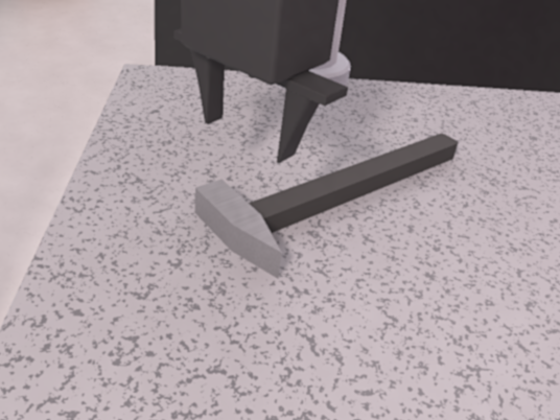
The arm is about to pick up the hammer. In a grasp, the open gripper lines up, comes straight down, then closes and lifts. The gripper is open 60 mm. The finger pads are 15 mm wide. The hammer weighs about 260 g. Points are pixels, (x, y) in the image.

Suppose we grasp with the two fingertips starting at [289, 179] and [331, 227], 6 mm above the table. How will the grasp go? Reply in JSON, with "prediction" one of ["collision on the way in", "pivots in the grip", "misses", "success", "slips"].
{"prediction": "success"}
